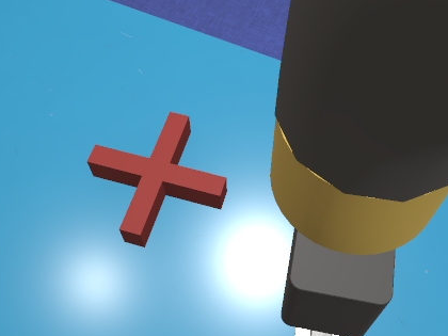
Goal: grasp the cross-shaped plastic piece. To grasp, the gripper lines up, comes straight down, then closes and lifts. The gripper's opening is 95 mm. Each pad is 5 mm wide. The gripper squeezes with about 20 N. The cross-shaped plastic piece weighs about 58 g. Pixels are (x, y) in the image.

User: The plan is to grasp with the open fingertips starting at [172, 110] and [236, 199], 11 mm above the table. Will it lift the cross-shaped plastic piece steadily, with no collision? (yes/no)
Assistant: no
